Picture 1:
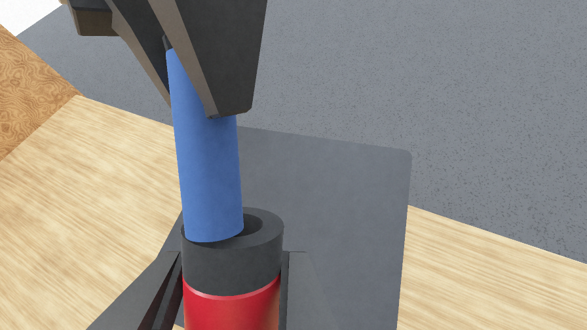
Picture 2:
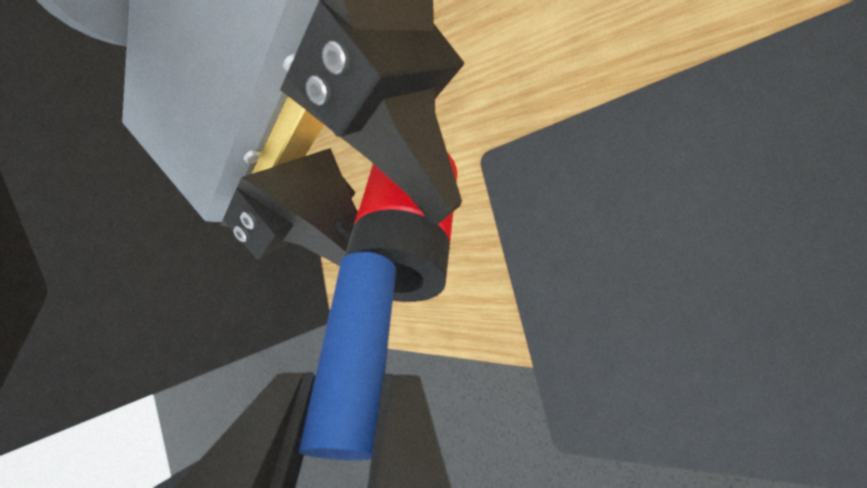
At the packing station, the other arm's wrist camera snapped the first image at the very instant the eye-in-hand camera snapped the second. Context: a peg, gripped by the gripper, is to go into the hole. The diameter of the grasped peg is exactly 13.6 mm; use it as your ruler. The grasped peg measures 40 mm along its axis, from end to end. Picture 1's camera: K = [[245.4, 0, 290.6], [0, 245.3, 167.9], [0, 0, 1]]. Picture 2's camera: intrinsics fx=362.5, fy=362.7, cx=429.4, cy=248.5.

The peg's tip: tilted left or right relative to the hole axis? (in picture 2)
left

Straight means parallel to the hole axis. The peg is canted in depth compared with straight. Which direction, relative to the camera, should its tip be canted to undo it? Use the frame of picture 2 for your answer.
Toward the camera

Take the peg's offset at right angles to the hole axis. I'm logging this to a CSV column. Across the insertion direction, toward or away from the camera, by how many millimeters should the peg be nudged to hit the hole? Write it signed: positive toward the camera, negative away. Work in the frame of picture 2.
-6
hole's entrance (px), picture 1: x=234, y=223
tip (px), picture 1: x=215, y=229
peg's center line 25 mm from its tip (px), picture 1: x=206, y=125
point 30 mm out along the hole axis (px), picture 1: x=235, y=114
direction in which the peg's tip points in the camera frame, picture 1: [0.04, 0.99, 0.15]
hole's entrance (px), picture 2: x=393, y=278
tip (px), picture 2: x=368, y=268
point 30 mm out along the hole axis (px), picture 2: x=369, y=397
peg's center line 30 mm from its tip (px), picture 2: x=347, y=396
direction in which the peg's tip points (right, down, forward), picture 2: [0.03, -0.80, 0.60]
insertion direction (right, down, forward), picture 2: [0.12, -0.82, 0.56]
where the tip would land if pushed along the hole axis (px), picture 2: x=370, y=261
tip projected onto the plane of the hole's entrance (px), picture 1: x=215, y=237

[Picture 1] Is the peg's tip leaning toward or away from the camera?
It's leaning toward the camera.

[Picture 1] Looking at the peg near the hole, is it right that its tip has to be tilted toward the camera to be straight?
No

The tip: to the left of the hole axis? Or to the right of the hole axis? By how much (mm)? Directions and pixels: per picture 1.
left, 5 mm

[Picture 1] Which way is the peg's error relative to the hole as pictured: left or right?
Left
